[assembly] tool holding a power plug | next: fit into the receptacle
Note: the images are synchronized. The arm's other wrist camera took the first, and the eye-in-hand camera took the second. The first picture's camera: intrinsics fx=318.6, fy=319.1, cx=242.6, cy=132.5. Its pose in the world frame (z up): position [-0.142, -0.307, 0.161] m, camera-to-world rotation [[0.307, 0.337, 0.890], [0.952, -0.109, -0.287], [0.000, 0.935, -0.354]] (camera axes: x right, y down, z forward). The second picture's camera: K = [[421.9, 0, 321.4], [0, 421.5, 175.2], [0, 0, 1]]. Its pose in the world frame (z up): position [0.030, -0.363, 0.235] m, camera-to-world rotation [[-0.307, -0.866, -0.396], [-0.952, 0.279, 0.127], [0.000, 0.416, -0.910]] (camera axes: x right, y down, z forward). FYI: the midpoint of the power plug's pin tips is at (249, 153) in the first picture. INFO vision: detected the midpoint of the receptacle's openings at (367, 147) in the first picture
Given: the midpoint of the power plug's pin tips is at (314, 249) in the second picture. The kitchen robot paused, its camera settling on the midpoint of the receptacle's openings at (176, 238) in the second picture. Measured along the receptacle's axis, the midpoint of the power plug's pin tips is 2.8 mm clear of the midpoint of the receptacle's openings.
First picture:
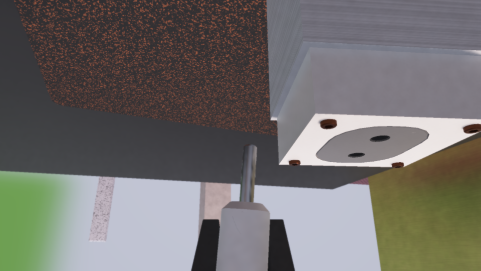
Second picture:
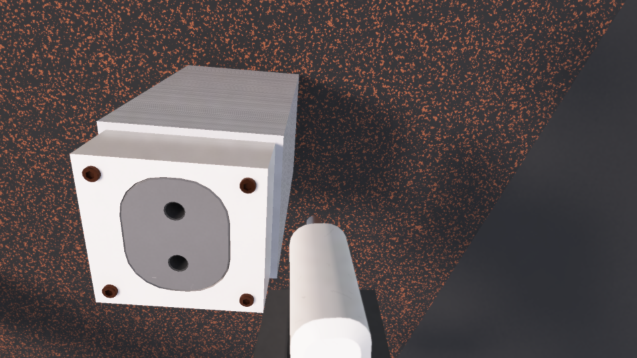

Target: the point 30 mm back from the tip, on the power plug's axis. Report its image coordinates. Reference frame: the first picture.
(243, 243)
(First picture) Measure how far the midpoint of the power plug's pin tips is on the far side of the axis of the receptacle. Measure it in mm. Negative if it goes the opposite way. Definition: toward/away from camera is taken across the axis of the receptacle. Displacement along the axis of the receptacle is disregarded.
-11.2
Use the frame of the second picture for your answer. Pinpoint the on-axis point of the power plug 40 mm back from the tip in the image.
(324, 347)
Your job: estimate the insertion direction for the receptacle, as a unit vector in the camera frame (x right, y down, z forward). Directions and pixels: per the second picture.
[0.00, -0.42, 0.91]
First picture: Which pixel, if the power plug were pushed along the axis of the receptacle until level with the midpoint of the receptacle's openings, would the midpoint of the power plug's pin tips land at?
(249, 145)
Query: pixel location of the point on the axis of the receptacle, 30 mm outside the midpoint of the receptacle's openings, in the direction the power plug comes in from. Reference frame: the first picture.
(379, 234)
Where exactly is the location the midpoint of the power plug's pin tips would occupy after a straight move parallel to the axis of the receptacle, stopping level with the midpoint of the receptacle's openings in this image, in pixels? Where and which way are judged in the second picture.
(314, 244)
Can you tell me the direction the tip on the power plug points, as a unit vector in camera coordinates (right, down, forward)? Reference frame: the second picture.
[-0.07, -0.37, 0.93]
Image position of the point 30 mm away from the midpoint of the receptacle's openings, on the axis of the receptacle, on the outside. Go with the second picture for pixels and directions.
(137, 305)
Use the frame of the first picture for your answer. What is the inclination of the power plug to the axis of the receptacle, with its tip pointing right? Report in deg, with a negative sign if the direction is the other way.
5
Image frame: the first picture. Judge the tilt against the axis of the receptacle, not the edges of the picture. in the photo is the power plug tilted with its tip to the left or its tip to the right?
right
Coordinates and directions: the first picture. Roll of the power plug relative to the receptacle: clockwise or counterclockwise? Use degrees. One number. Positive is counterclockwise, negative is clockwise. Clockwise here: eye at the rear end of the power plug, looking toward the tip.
5
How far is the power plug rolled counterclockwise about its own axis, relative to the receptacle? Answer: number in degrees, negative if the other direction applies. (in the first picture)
5
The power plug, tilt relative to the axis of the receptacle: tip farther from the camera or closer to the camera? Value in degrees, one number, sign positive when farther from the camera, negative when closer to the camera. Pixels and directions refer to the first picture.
-2
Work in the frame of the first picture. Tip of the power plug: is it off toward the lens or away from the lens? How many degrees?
Toward the lens, 2°
